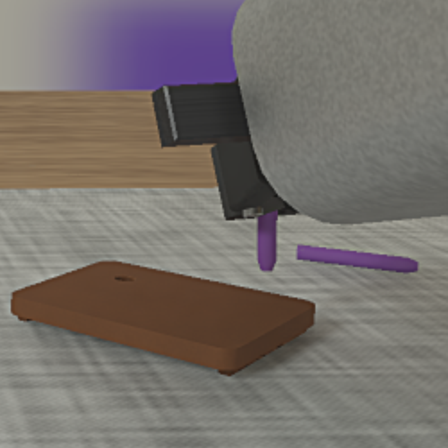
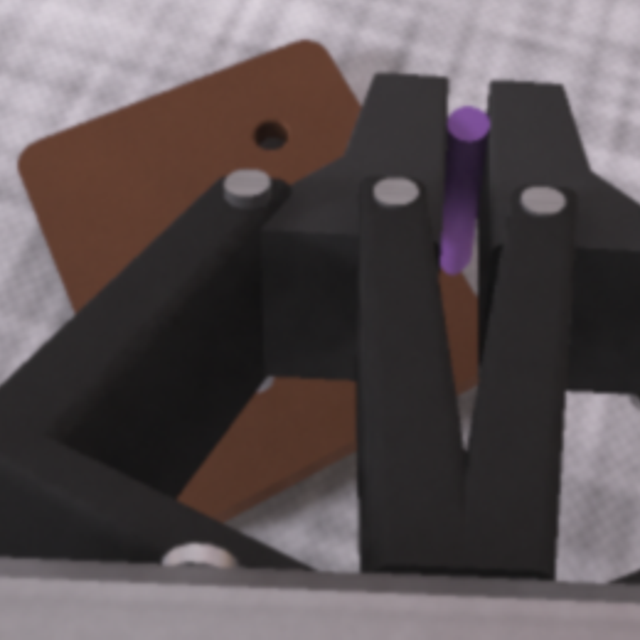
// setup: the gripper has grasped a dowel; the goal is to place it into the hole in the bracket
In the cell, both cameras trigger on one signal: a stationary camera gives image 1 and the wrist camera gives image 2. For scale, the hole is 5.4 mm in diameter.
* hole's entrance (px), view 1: (124, 278)
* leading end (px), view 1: (266, 270)
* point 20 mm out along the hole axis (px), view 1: (127, 210)
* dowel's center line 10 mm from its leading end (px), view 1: (267, 234)
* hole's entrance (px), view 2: (271, 134)
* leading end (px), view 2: (452, 264)
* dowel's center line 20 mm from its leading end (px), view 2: (460, 192)
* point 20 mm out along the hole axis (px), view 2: (264, 61)
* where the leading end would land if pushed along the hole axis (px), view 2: (449, 284)
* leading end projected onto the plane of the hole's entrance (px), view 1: (265, 294)

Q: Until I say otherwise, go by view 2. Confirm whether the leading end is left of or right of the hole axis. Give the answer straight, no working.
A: right

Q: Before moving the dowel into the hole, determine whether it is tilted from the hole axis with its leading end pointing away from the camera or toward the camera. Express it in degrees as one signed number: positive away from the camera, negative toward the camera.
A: -2

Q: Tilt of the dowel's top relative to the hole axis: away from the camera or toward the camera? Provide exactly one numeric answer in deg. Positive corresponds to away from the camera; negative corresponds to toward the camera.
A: 2

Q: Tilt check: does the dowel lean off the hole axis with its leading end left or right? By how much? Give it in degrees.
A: right, 1°

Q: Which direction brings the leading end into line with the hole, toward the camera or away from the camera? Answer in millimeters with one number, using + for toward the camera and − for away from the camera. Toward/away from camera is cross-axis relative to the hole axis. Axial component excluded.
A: -26.1

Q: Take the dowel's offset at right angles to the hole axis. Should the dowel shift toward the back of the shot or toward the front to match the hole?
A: Toward the back
